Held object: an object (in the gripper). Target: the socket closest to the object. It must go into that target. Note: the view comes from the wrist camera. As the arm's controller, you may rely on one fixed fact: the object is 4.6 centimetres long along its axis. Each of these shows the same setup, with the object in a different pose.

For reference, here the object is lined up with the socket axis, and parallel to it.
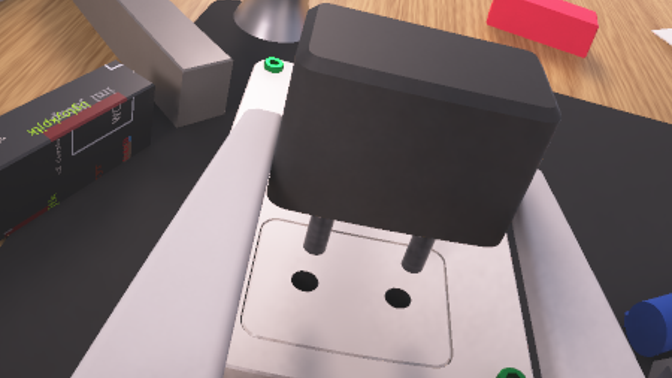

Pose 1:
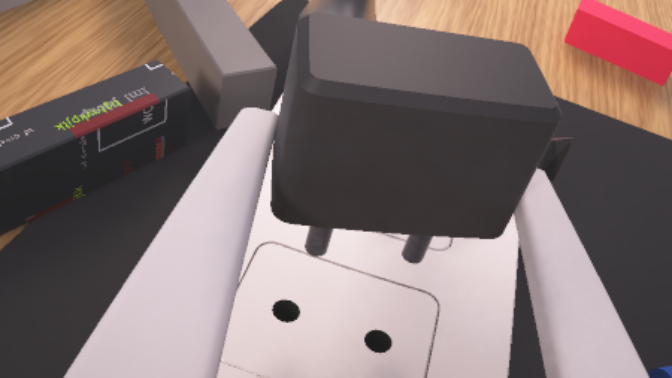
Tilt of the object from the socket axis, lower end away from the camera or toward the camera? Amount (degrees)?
0°

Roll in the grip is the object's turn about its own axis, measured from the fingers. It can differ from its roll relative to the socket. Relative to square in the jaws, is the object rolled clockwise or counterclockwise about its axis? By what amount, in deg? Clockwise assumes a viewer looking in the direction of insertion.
Counterclockwise, 8°

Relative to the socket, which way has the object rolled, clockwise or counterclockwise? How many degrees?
Counterclockwise, 18°

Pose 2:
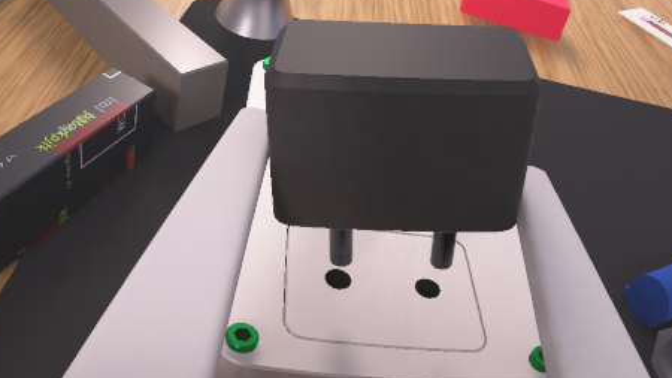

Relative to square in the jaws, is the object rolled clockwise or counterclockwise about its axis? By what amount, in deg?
0°

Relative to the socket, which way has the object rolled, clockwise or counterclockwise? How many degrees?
Clockwise, 5°

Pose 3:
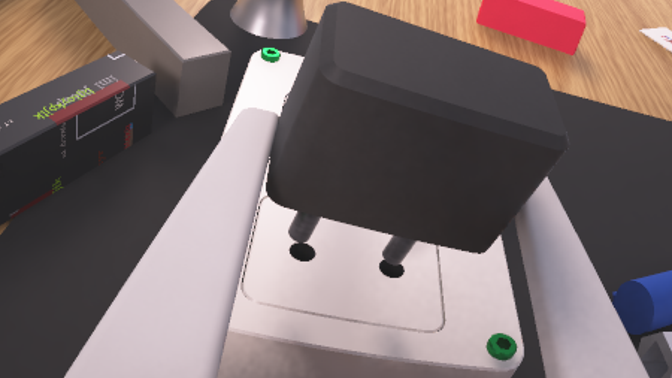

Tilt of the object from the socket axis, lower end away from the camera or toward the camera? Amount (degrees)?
Away, 5°

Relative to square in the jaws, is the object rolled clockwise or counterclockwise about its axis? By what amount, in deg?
Counterclockwise, 3°

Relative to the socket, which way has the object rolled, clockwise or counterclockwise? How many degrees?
Counterclockwise, 3°
